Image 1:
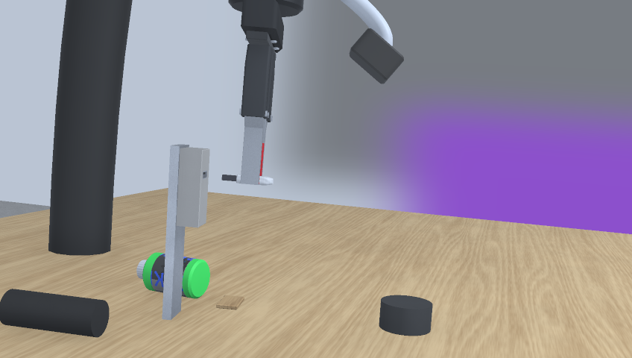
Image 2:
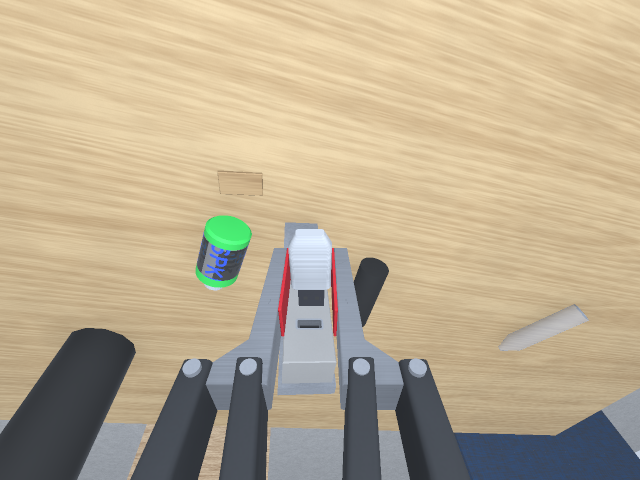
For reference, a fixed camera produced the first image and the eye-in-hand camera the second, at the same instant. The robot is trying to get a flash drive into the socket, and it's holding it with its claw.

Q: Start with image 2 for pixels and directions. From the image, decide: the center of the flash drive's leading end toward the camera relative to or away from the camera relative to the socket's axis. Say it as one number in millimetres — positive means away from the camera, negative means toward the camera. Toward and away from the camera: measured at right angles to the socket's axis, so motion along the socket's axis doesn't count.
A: 0.9
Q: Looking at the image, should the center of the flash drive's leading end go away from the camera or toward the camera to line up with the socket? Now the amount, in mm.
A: Toward, 0.9 mm
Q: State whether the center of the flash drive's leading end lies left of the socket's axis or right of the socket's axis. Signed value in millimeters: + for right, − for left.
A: -0.2
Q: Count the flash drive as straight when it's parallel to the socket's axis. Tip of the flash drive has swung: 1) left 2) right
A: 2
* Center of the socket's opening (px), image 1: (204, 174)
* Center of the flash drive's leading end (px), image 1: (222, 177)
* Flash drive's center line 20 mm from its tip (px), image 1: (247, 179)
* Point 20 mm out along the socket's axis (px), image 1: (228, 176)
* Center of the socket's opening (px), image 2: (309, 324)
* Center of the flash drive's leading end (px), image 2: (311, 302)
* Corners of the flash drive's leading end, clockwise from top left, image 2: (299, 299), (324, 299), (324, 306), (298, 306)
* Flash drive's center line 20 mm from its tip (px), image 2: (310, 271)
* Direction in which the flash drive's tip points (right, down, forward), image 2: [0.00, 0.81, 0.59]
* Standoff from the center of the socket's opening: 15.0 mm
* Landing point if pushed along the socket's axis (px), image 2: (309, 322)
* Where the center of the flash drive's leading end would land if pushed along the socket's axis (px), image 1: (204, 175)
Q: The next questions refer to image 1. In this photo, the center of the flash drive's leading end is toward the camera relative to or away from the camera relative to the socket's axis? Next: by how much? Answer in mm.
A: Away, 0.1 mm
